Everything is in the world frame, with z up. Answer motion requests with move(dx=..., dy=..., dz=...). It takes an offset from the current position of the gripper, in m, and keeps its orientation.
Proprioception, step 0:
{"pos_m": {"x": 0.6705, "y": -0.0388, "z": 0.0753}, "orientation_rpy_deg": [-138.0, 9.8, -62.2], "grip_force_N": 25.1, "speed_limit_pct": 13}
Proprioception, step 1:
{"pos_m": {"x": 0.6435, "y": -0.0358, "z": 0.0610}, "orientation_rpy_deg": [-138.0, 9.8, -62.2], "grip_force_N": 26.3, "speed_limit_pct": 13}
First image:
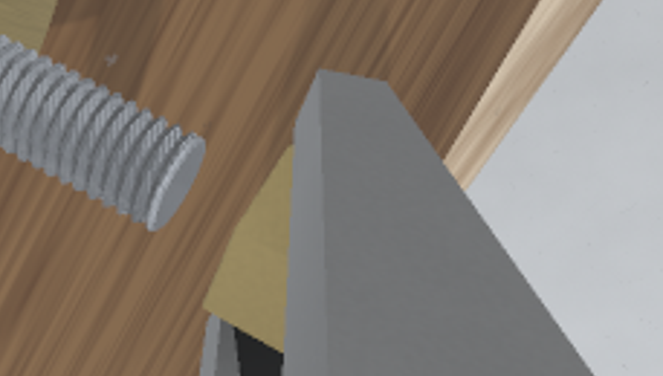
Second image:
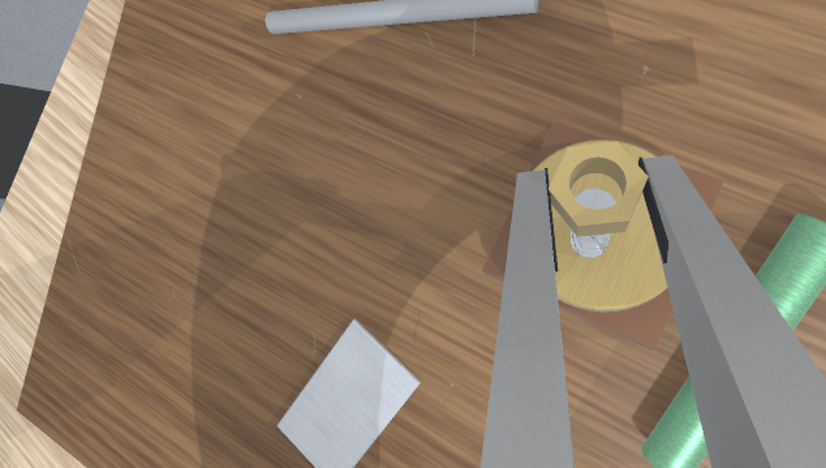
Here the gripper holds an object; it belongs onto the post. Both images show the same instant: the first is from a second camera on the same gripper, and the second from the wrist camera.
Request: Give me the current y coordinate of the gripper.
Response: -0.0358 m
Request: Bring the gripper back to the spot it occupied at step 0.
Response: move(dx=0.0270, dy=-0.0030, dz=0.0143)
